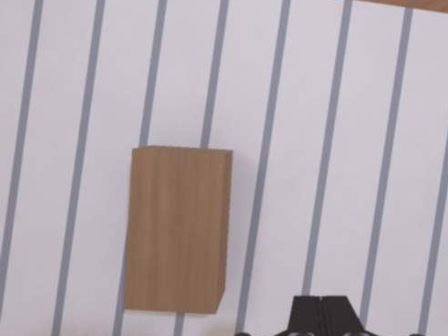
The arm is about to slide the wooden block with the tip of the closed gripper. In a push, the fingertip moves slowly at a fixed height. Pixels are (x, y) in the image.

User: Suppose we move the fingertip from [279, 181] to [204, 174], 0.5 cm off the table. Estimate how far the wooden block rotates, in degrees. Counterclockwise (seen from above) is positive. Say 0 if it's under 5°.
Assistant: 36
